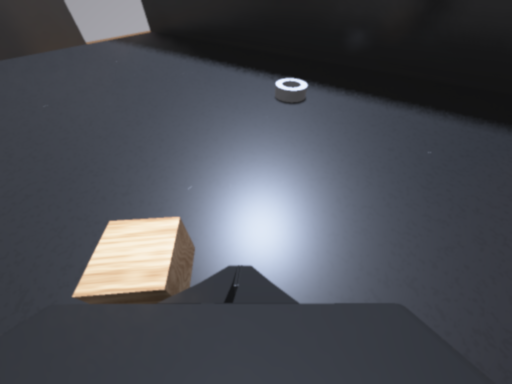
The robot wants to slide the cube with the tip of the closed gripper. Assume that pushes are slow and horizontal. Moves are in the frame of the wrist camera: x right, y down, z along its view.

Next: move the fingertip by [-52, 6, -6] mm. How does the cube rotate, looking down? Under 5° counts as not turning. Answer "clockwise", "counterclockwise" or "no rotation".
clockwise
